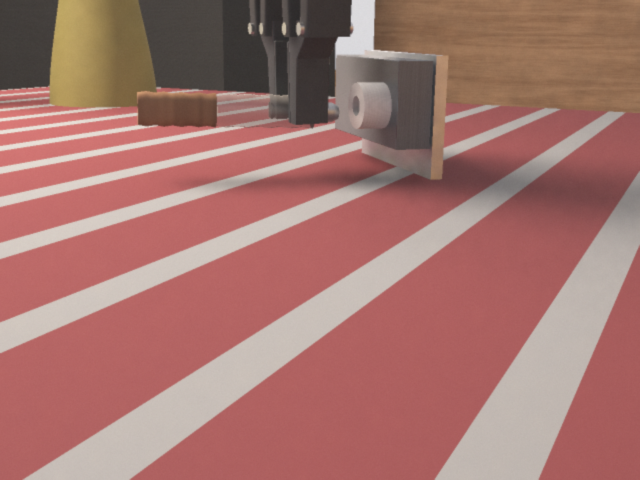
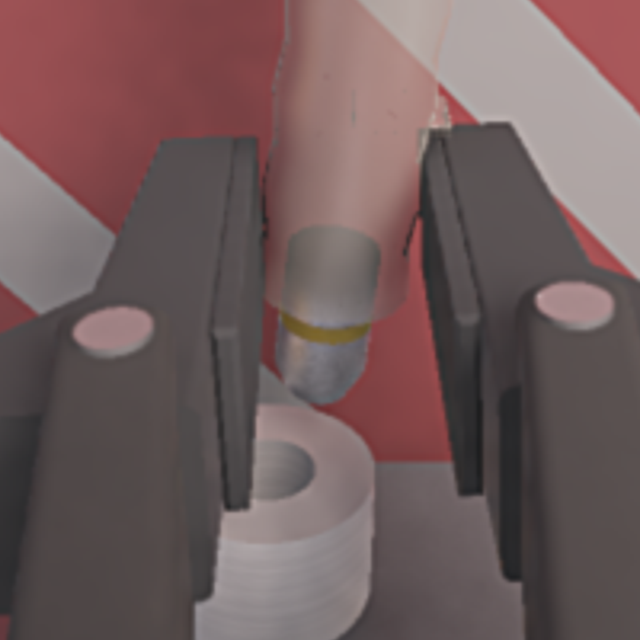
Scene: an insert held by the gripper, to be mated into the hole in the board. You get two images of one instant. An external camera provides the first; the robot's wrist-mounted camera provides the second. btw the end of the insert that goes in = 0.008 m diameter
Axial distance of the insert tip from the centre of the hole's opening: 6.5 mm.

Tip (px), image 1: [337, 112]
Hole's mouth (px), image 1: [356, 105]
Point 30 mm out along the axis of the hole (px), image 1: [285, 107]
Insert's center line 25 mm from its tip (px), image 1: [277, 111]
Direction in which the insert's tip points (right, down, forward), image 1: [0.97, -0.02, 0.24]
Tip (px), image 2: [316, 384]
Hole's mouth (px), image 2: [268, 469]
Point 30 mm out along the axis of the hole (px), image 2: [273, 154]
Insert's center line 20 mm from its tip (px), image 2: [343, 182]
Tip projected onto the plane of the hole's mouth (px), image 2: [314, 447]
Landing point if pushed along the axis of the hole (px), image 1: [352, 112]

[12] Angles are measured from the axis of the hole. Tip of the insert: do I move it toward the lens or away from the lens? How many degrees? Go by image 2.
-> Toward the lens, 2°

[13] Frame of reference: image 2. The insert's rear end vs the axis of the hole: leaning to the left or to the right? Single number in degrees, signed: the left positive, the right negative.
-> -5

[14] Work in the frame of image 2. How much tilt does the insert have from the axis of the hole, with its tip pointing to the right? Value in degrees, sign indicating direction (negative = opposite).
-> -5

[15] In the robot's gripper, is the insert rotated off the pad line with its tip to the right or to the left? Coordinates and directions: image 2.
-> Left

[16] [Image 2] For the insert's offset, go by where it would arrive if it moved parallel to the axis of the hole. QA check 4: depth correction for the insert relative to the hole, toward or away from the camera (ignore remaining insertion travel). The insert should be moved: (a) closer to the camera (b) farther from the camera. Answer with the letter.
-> a

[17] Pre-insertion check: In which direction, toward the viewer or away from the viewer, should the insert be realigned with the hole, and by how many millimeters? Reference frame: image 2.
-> Toward the viewer, 3 mm

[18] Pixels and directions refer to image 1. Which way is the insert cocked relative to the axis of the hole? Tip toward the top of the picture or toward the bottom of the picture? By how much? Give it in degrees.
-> 2 degrees down

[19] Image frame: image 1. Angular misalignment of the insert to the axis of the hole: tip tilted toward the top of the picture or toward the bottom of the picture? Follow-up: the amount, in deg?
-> 2 degrees down
